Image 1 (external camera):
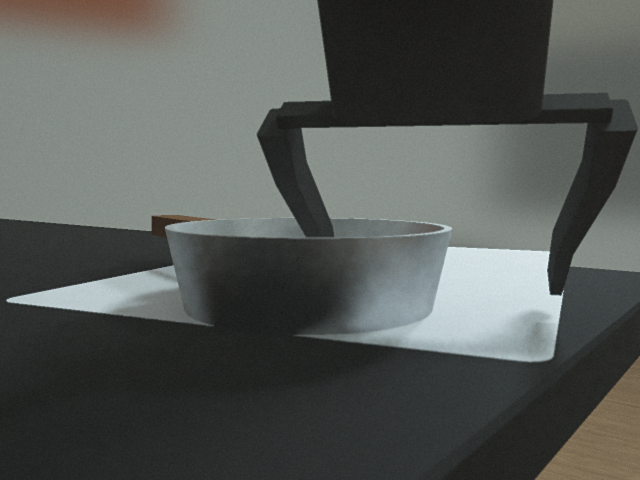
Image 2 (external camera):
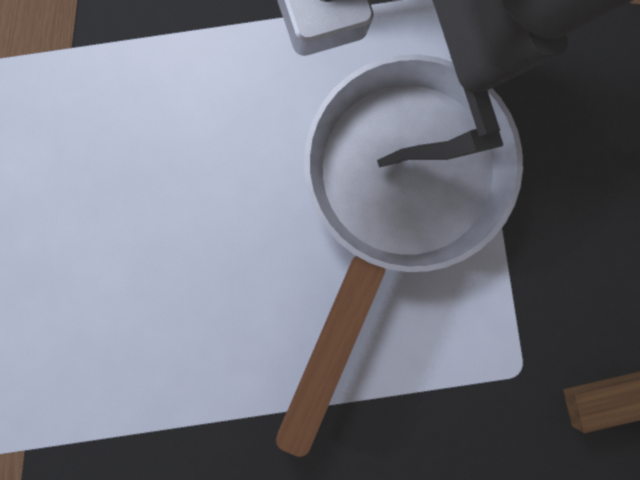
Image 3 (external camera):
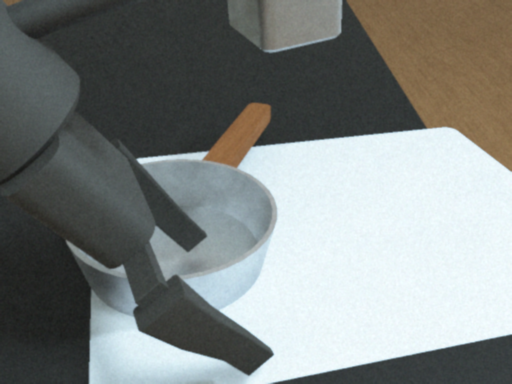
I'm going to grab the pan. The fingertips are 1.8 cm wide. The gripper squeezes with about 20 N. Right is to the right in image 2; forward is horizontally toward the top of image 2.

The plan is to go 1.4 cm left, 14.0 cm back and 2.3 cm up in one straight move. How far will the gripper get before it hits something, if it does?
About 5.2 cm
